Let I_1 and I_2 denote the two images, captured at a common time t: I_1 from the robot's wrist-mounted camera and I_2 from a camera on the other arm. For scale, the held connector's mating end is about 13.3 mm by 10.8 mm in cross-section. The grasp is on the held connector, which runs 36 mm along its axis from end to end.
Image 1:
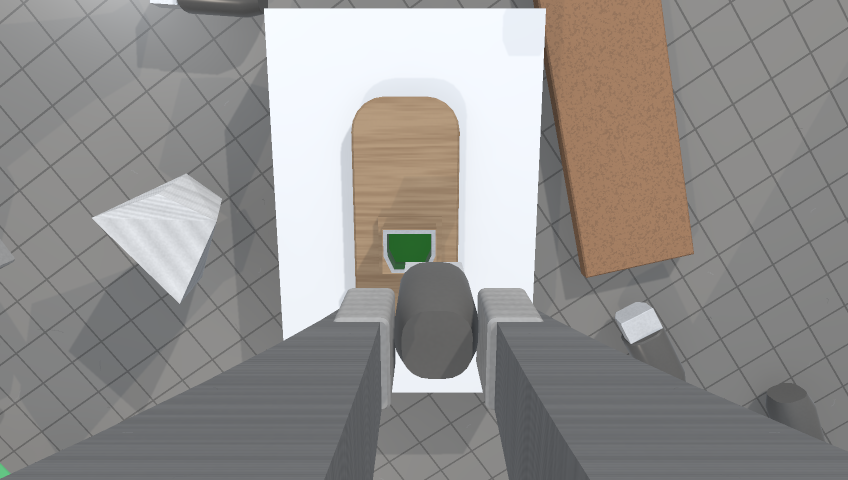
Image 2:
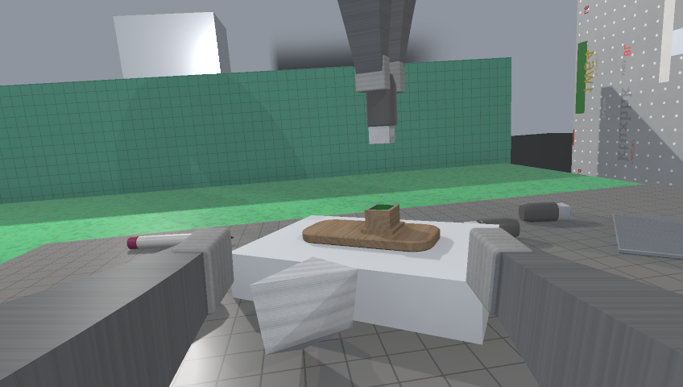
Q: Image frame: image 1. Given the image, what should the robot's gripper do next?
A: Move the held connector 6.6 mm to the left. Then slide it straight in.
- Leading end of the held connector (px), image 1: (433, 283)
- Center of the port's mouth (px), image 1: (409, 251)
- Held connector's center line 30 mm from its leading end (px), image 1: (436, 331)
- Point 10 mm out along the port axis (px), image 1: (408, 259)
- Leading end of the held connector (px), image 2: (382, 143)
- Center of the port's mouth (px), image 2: (382, 207)
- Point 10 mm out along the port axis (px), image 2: (381, 189)
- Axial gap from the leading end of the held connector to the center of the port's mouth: 34.7 mm
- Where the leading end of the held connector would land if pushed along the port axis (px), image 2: (386, 204)
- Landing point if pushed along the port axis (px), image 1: (430, 251)
